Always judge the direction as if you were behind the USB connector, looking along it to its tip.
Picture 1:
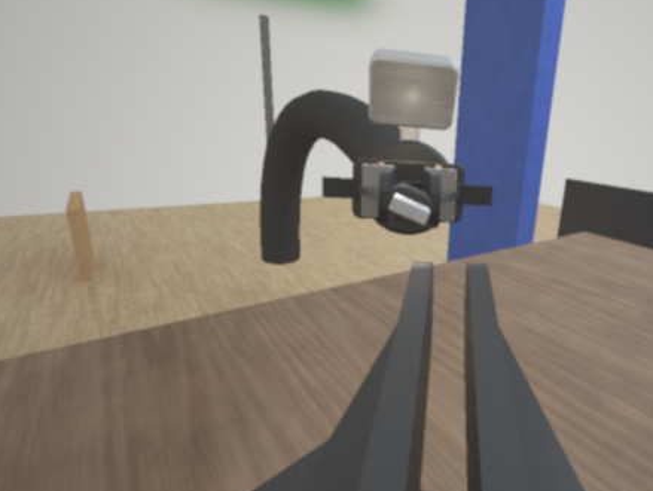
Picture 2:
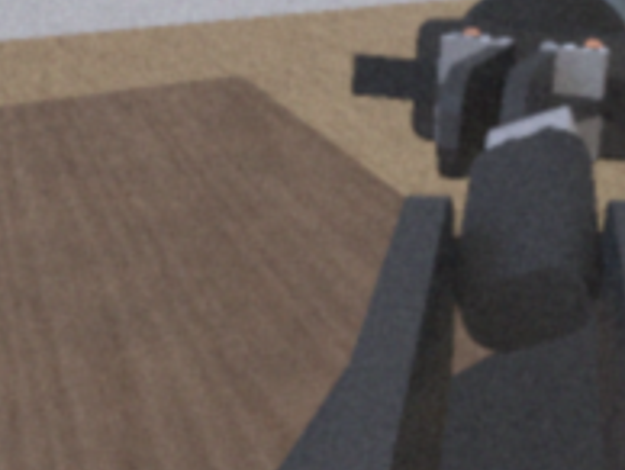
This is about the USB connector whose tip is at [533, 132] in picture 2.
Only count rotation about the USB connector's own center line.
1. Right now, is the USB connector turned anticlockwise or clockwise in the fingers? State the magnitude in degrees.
21 degrees anticlockwise
